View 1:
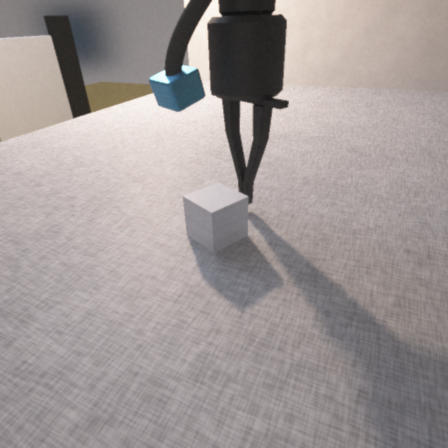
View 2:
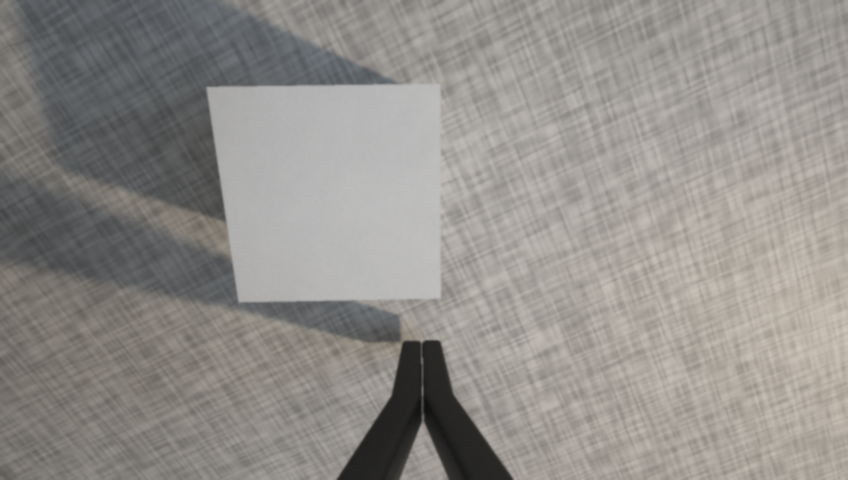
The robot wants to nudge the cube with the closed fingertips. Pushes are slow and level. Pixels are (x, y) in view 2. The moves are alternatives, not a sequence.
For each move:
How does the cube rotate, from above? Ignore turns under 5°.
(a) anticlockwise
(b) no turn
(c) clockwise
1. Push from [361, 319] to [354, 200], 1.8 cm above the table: b
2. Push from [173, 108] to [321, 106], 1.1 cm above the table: c
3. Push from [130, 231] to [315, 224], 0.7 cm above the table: a
